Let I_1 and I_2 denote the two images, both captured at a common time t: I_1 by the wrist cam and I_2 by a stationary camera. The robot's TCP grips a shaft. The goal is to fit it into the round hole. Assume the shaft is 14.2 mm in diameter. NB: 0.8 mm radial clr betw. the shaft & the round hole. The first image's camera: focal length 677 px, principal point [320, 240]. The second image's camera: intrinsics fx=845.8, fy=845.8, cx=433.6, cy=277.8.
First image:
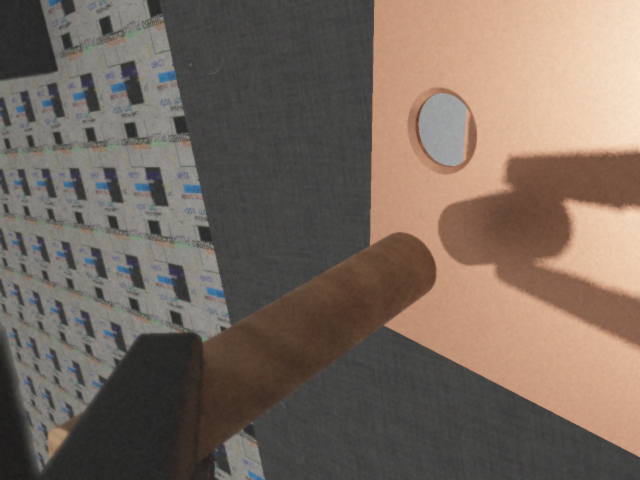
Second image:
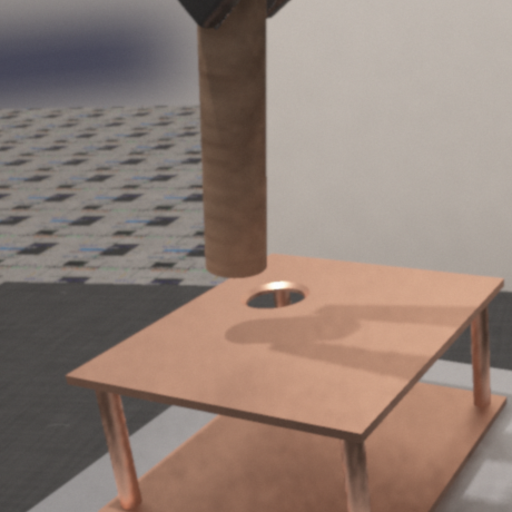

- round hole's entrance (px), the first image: [440, 131]
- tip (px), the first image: [406, 264]
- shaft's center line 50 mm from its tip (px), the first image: [227, 381]
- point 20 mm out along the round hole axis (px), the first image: [376, 151]
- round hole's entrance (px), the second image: [275, 295]
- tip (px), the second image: [236, 265]
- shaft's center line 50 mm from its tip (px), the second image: [232, 50]
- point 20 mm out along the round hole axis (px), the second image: [266, 224]
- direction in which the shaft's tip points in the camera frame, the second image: [-0.08, 0.90, 0.42]
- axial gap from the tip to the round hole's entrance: 17.7 mm
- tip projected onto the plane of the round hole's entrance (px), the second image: [246, 333]
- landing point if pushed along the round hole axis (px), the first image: [459, 239]

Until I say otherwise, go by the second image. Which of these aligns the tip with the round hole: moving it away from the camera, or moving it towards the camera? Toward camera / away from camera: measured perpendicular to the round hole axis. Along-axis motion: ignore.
away

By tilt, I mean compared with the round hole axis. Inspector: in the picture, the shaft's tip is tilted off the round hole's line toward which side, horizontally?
Left

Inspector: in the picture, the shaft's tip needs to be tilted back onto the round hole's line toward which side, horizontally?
Right

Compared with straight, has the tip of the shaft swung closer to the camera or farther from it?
farther

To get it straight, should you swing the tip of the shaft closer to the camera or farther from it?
closer

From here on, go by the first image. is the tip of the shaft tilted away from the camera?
yes
